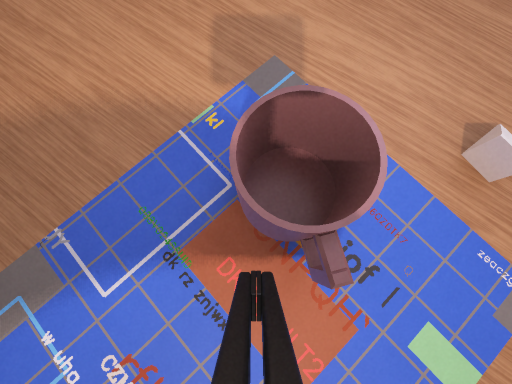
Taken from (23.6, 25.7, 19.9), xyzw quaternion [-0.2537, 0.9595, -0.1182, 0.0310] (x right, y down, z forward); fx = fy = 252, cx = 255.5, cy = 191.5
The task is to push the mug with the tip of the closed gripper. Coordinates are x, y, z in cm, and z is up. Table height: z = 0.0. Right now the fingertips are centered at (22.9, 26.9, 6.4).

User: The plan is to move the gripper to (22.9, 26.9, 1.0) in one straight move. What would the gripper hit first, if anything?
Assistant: Nothing
